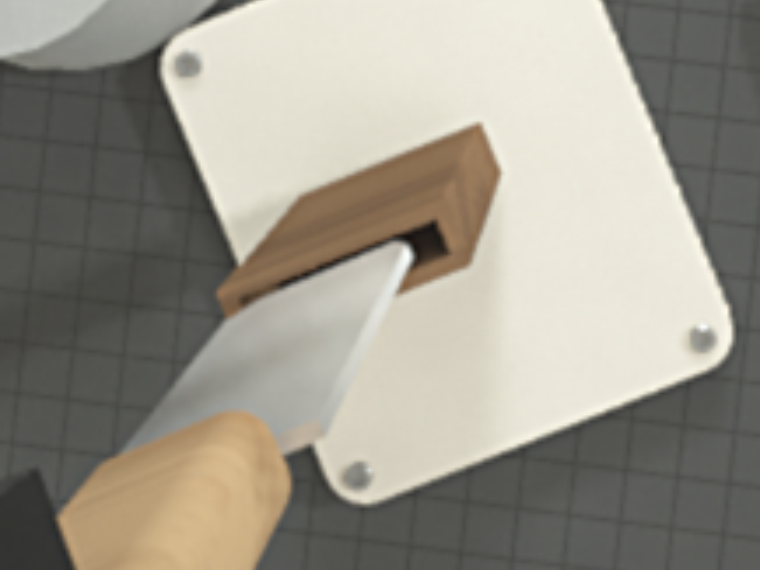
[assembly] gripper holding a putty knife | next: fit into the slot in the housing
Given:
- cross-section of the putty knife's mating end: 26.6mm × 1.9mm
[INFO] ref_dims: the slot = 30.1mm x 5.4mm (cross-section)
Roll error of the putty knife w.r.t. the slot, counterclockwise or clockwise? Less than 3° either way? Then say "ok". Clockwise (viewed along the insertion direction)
ok
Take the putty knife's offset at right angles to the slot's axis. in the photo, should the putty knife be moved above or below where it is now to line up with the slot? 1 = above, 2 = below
2
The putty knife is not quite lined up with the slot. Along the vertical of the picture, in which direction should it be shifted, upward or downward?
Downward
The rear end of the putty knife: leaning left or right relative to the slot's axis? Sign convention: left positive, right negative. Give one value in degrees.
0
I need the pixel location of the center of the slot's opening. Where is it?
(344, 277)
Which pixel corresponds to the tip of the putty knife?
(328, 273)
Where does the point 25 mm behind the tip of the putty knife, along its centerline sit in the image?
(292, 329)
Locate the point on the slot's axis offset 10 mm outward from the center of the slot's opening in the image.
(331, 298)
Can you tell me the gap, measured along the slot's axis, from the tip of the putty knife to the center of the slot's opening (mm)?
2.7
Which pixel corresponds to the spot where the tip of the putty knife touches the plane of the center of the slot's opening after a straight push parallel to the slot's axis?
(332, 268)
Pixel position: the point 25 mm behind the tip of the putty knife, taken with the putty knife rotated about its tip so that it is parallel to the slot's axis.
(292, 329)
